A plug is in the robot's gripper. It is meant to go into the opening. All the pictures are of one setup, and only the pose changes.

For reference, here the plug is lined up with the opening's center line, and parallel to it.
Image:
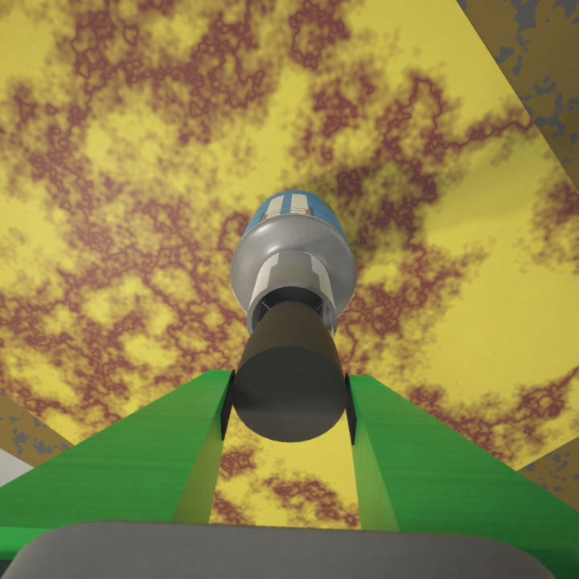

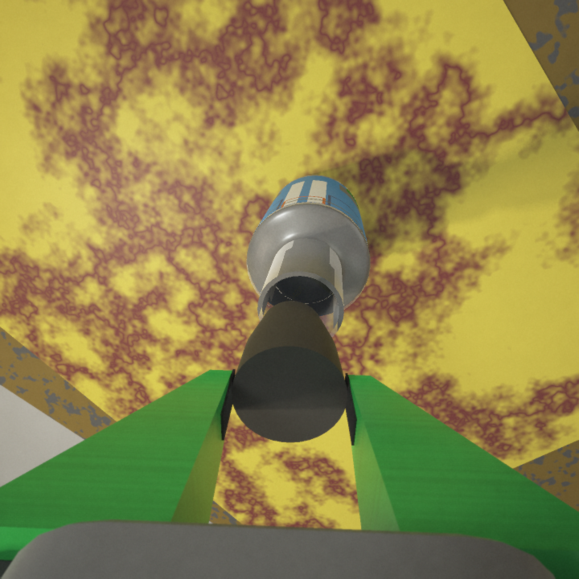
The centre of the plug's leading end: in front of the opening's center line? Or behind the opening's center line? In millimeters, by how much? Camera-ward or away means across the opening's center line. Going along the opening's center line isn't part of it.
0.9 mm behind
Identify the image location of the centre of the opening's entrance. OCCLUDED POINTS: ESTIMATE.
[300, 311]
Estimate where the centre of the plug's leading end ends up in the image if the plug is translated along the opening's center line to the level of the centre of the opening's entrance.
[294, 312]

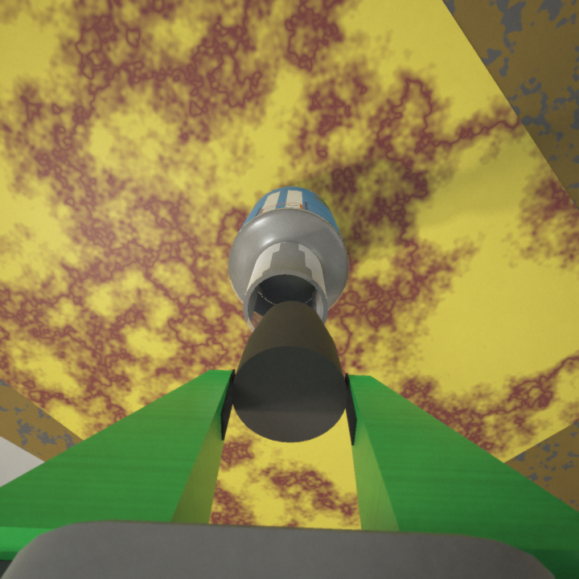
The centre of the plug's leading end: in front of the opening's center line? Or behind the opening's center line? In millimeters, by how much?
0.6 mm behind
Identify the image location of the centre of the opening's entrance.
[285, 310]
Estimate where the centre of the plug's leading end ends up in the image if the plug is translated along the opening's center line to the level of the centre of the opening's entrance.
[292, 311]

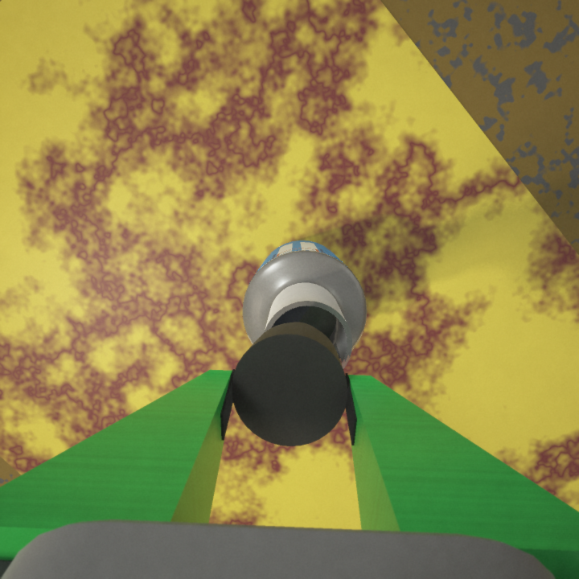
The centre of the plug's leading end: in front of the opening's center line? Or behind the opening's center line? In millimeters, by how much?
1.2 mm behind
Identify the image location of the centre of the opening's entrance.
[307, 344]
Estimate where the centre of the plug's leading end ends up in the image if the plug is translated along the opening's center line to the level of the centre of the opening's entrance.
[296, 348]

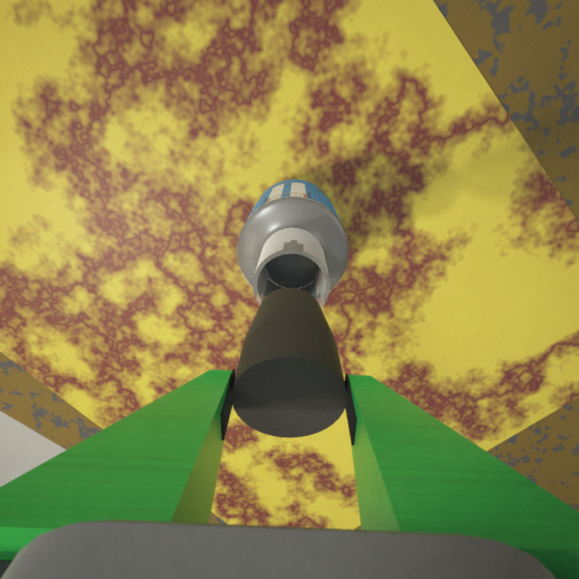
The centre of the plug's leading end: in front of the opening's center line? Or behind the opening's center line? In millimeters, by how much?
2.9 mm in front
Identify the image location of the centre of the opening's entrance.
[291, 286]
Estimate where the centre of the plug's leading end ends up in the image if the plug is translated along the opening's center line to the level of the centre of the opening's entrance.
[291, 280]

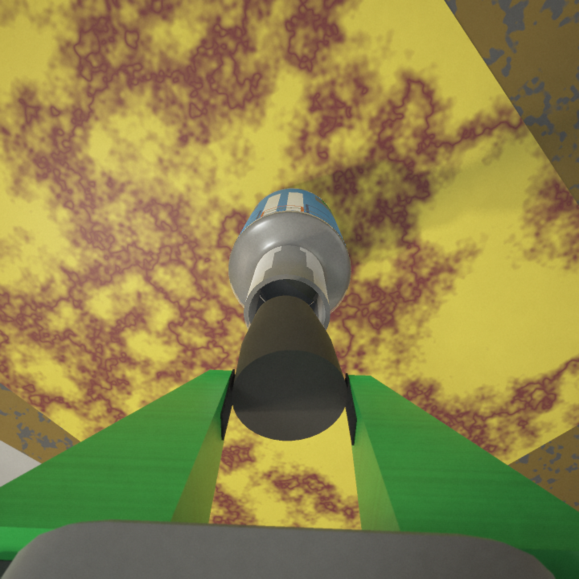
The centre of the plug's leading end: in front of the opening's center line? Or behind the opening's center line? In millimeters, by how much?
2.5 mm in front
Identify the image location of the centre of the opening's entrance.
[286, 315]
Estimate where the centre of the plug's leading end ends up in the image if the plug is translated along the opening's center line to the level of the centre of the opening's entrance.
[285, 309]

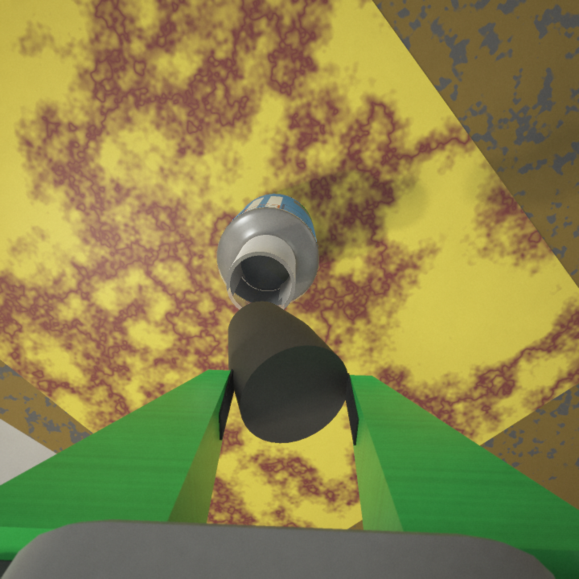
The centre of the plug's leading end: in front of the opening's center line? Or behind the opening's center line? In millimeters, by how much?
2.1 mm in front
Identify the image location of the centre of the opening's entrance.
[260, 285]
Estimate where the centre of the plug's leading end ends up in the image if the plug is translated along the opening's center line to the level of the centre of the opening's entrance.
[268, 283]
